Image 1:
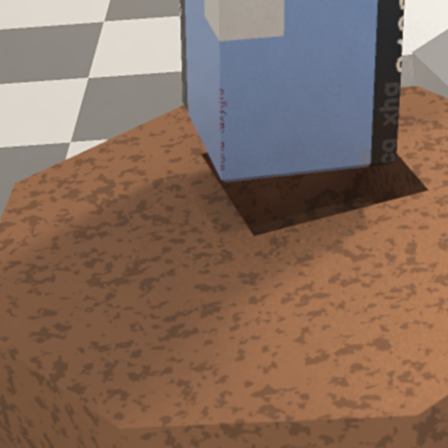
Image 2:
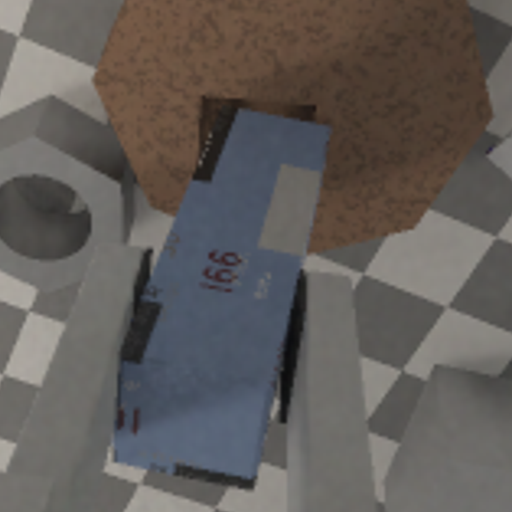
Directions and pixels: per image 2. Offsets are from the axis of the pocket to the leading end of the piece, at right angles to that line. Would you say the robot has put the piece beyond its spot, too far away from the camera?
No

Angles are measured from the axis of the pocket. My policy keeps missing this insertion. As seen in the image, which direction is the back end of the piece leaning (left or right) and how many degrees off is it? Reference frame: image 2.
Left, 7 degrees

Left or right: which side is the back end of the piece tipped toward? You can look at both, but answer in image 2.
Left

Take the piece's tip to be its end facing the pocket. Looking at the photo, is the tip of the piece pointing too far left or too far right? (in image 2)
It's pointing too far right.

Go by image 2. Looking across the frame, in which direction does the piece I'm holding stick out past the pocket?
To the right.

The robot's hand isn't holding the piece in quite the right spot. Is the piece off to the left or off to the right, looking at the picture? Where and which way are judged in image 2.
It's off to the right.

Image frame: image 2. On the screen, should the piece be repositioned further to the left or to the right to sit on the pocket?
It should be repositioned further to the left.

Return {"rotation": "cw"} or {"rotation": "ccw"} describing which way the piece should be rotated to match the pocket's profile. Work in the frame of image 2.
{"rotation": "ccw"}

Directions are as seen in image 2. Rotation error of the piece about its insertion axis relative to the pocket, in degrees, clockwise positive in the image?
+3
